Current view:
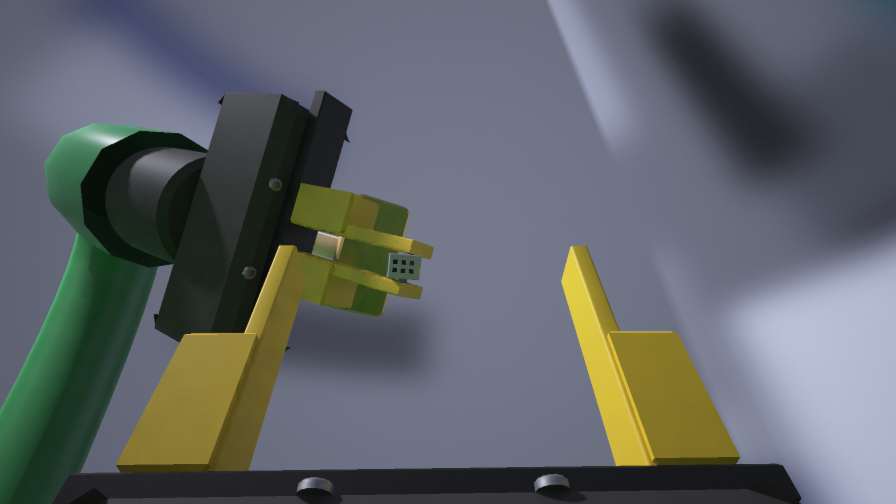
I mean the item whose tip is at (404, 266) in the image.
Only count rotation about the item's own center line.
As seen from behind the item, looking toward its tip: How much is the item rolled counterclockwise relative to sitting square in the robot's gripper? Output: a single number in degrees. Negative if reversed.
-10

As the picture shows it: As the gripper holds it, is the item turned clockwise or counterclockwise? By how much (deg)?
counterclockwise, 10°
